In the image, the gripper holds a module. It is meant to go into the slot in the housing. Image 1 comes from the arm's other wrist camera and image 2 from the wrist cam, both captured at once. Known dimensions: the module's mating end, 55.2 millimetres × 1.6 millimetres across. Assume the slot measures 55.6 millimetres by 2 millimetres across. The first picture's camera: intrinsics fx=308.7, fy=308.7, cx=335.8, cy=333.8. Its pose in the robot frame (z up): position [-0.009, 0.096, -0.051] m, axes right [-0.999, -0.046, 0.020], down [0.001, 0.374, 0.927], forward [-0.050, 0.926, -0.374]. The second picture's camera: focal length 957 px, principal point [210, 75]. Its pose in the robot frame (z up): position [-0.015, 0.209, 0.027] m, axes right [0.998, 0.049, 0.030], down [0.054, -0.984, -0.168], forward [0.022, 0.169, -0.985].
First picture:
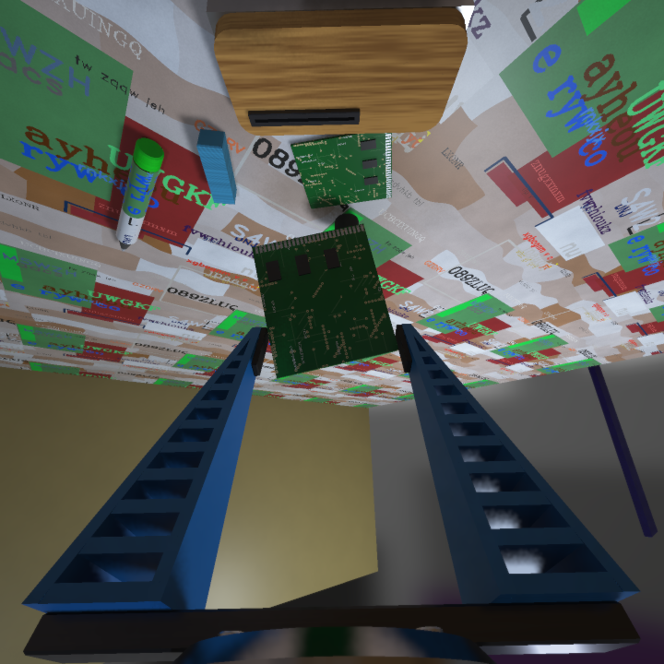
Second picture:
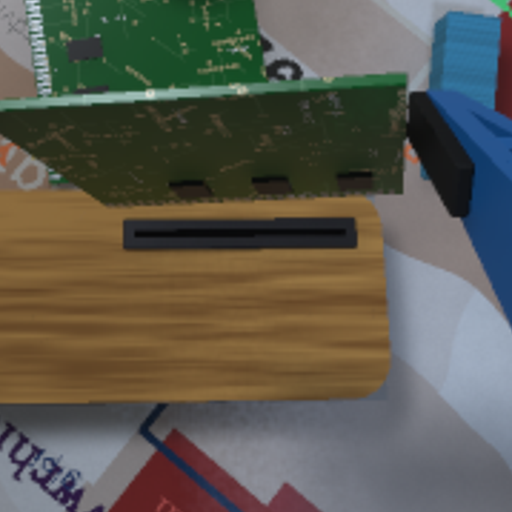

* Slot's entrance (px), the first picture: [304, 119]
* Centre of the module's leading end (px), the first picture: [308, 235]
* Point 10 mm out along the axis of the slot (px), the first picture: [304, 134]
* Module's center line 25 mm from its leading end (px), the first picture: [319, 283]
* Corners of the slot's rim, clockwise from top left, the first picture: [255, 119], [353, 117], [353, 120], [256, 122]
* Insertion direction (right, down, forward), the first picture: [-0.02, -0.97, 0.22]
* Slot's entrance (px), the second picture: [240, 232]
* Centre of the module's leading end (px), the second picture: [251, 197]
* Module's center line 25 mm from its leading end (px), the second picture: [230, 166]
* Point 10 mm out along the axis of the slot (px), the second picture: [243, 226]
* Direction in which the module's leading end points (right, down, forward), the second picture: [0.18, 0.32, 0.93]
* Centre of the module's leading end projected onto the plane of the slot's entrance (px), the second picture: [231, 255]
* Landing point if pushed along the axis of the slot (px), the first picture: [308, 110]

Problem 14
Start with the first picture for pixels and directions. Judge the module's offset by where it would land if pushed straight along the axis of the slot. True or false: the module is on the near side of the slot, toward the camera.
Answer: True

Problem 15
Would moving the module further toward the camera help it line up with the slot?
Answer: No

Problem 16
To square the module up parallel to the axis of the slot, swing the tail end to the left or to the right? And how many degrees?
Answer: Left, 12°

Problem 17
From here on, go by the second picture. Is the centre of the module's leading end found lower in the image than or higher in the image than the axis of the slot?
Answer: Lower

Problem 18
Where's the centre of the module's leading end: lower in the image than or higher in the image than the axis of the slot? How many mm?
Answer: Lower, 5.9 mm
